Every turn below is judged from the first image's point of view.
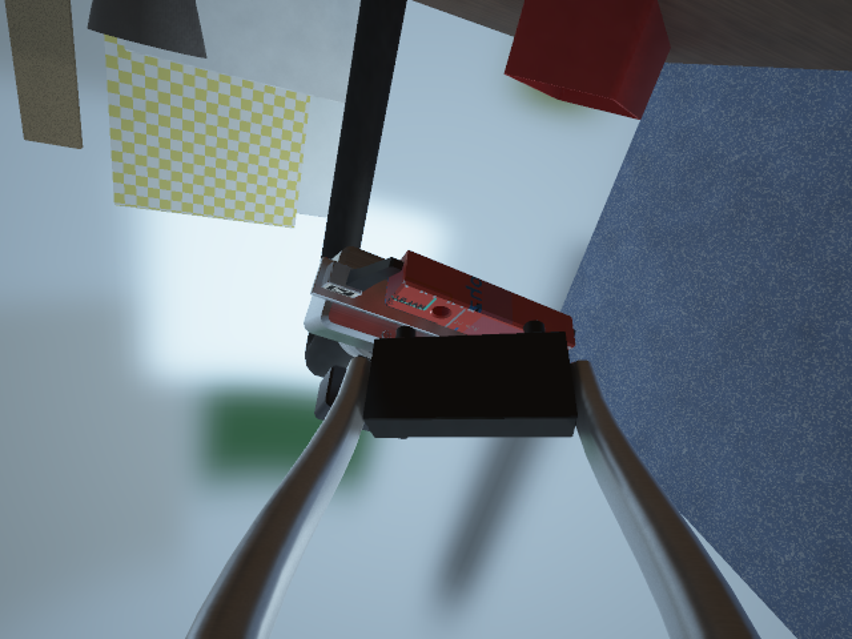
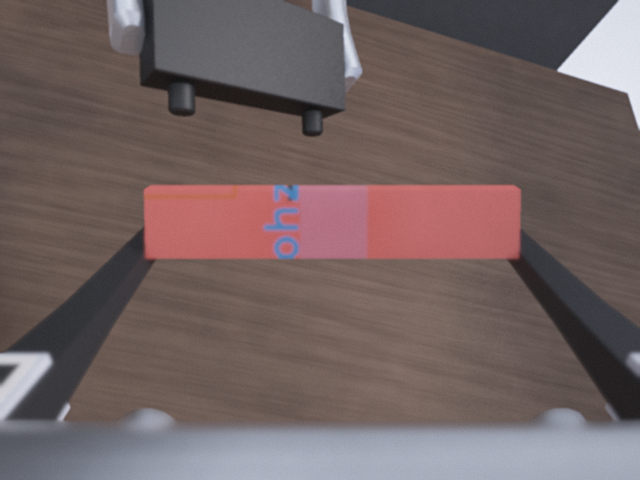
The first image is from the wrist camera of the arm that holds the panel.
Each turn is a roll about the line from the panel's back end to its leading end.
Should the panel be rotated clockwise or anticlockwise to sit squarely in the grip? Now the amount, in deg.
Clockwise, 5°
